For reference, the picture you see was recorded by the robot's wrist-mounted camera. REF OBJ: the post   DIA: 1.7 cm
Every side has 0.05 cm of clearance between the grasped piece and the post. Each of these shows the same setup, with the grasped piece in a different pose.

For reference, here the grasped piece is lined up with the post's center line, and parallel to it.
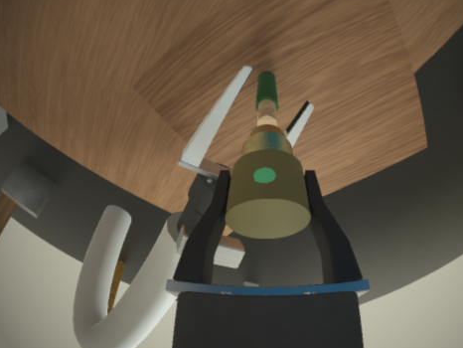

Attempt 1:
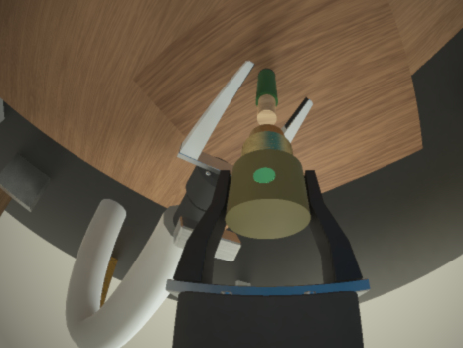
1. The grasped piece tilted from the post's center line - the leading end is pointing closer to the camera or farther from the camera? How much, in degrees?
0 degrees
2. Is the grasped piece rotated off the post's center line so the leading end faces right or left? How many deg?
0 degrees
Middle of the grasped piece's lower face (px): (267, 139)
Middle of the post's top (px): (267, 118)
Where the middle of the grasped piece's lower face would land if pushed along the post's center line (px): (267, 121)
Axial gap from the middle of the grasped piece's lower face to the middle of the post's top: 28.2 mm

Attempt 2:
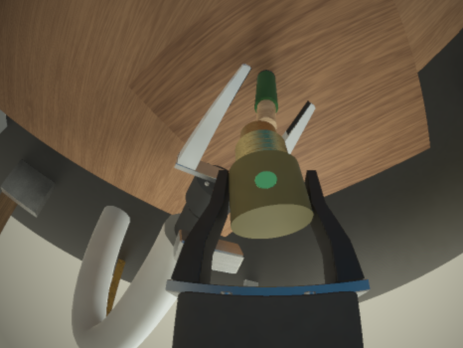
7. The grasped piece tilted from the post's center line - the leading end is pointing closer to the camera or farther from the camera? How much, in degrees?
Closer, 5 degrees
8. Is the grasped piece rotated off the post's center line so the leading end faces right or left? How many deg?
Left, 7 degrees
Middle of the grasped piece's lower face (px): (258, 135)
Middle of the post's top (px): (266, 126)
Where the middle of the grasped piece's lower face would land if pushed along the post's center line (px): (258, 125)
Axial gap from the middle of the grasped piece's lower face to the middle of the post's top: 13.9 mm

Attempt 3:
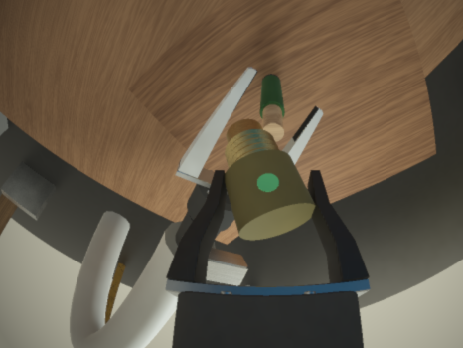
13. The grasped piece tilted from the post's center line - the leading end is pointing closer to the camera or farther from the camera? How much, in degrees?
Closer, 9 degrees
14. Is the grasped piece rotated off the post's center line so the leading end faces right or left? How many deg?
Left, 19 degrees
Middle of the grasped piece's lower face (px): (244, 133)
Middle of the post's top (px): (273, 133)
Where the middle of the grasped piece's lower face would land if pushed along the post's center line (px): (244, 130)
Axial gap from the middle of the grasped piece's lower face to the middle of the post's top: 5.1 mm

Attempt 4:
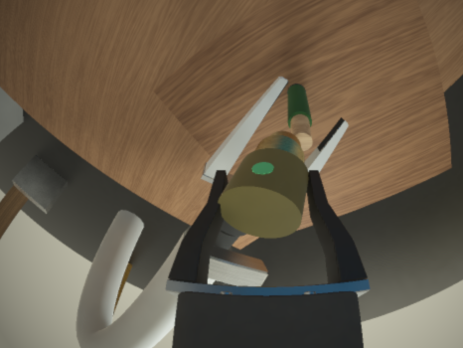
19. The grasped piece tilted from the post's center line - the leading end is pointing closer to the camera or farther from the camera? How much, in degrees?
Farther, 6 degrees
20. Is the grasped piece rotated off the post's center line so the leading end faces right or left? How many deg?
Right, 9 degrees
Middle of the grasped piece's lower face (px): (283, 147)
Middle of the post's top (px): (301, 142)
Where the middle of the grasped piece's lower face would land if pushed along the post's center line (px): (283, 144)
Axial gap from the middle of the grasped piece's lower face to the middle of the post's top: 4.2 mm

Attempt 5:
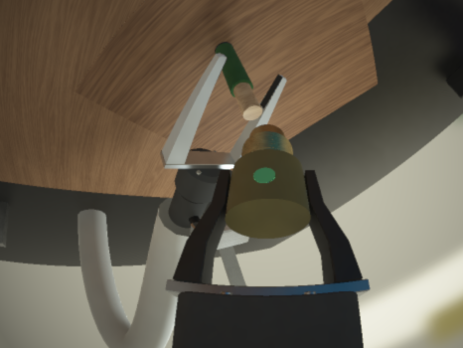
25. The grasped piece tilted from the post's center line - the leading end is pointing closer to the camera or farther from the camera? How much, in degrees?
Farther, 23 degrees
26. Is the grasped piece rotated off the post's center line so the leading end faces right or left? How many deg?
Right, 14 degrees
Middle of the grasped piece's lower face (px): (267, 139)
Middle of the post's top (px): (252, 113)
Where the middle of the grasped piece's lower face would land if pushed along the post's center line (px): (254, 112)
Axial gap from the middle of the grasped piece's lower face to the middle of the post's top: 30.3 mm

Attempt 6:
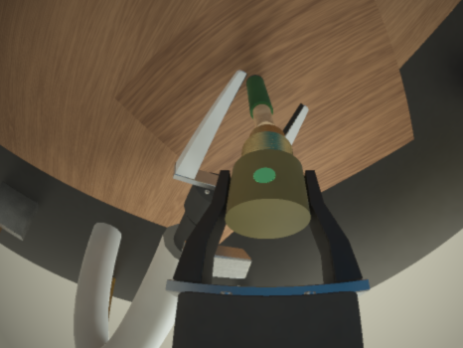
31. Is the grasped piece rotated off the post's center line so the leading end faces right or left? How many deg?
Right, 7 degrees
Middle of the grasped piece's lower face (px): (267, 139)
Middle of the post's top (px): (265, 130)
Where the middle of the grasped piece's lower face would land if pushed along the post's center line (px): (264, 129)
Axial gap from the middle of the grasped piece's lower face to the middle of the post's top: 15.0 mm

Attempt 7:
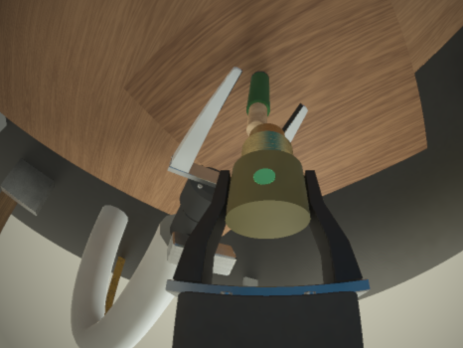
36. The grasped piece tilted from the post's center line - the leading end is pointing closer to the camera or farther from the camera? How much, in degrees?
0 degrees
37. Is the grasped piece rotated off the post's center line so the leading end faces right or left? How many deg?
0 degrees
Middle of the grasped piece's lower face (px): (267, 138)
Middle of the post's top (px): (257, 130)
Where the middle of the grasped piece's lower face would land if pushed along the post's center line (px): (267, 130)
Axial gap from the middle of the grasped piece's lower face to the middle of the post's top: 10.9 mm
